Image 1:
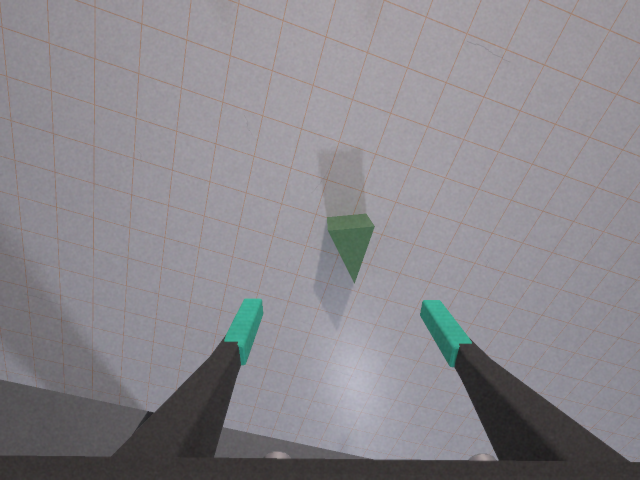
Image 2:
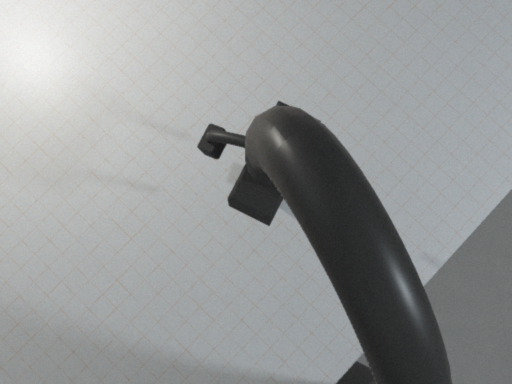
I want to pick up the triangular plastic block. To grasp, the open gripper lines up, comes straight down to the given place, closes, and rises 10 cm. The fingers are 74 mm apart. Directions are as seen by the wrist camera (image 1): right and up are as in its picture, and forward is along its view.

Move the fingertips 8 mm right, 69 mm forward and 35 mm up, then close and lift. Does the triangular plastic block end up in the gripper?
Yes

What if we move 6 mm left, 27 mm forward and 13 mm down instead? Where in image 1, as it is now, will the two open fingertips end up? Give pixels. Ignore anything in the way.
[263, 316] and [392, 317]

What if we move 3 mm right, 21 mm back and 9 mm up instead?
[259, 298] and [450, 299]
